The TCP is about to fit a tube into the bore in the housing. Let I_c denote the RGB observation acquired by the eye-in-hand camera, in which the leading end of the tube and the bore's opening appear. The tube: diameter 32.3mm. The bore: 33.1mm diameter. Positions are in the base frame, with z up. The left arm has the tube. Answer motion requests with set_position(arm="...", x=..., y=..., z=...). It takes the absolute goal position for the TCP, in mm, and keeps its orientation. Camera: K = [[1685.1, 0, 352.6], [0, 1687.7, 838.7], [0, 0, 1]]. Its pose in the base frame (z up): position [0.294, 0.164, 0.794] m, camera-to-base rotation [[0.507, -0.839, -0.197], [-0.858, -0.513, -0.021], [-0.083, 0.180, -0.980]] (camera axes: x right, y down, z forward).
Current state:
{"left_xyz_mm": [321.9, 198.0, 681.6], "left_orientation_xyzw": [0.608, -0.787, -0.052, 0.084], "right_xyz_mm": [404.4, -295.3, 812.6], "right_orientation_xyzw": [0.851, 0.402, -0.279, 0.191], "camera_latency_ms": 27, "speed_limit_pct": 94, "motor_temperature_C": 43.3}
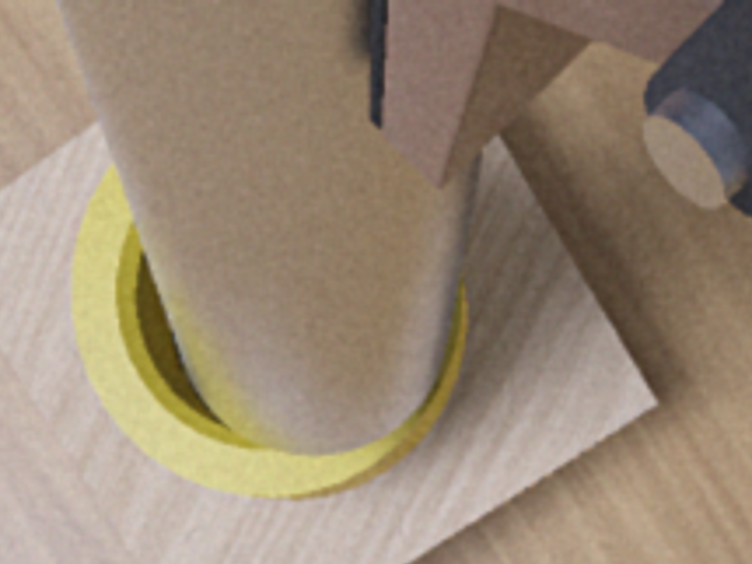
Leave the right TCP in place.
set_position(arm="right", x=404.4, y=-295.3, z=812.6)
